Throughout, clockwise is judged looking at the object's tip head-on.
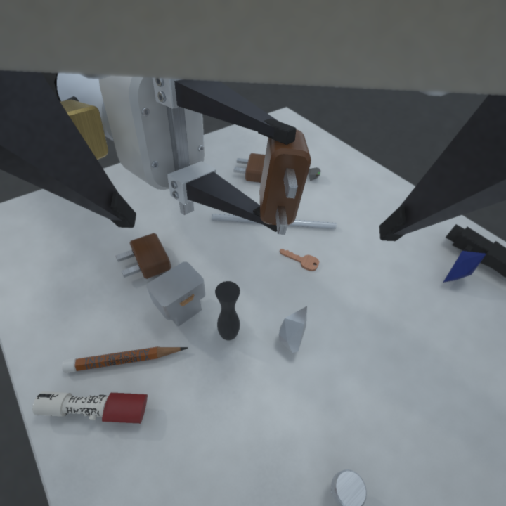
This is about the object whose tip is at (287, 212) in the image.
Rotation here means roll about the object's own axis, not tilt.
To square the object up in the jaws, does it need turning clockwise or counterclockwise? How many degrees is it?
Counterclockwise, 5 degrees
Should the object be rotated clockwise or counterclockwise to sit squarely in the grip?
Counterclockwise
